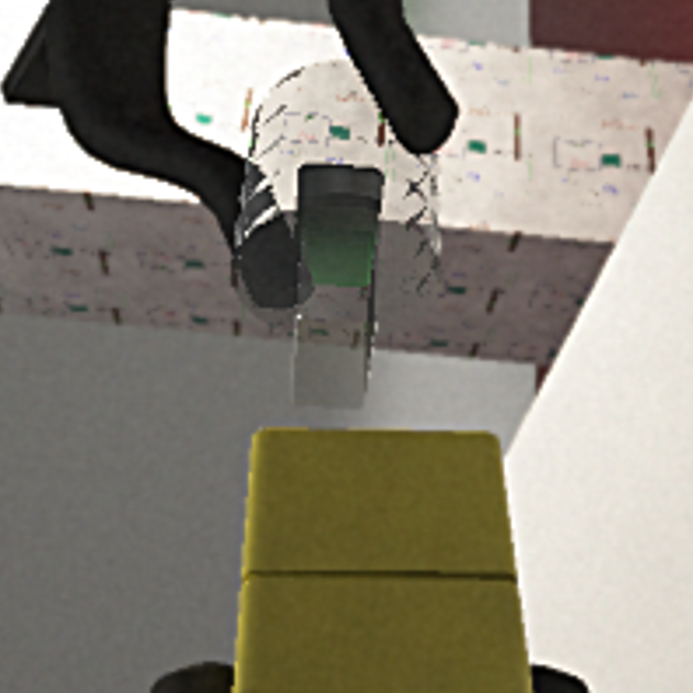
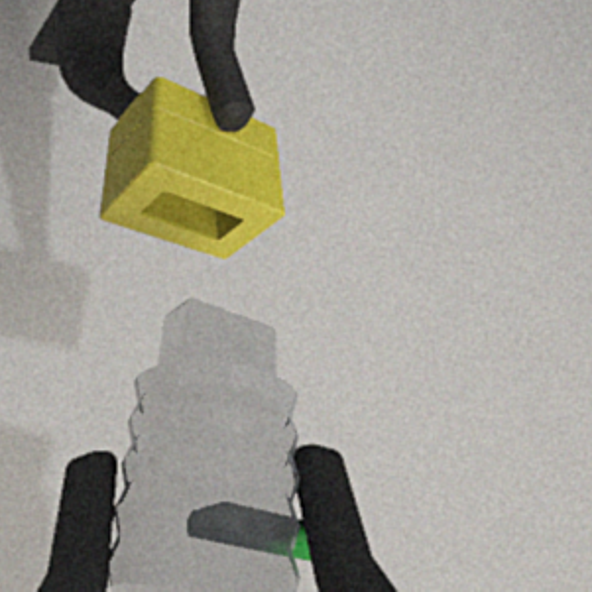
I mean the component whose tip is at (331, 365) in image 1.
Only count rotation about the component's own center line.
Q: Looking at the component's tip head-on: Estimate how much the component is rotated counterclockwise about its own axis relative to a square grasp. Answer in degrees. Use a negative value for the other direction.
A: 29
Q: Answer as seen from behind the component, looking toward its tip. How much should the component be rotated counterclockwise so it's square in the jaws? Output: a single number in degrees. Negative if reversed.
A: 29
